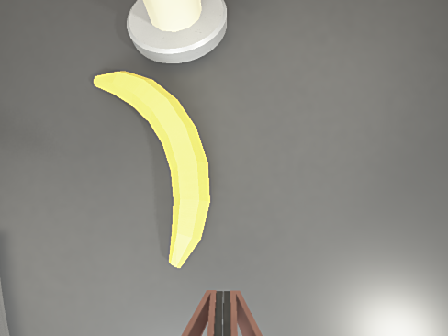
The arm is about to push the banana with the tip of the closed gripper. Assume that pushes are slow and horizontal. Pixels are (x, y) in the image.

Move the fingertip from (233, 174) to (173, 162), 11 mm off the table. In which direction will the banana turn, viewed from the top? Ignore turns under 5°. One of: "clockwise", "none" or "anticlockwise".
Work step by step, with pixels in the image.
In the image, it goes mostly left.
The center of mass is at (166, 142).
The push's line passes below the center of mass.
Pushing left, below the center of mass, turns it clockwise.
Answer: clockwise
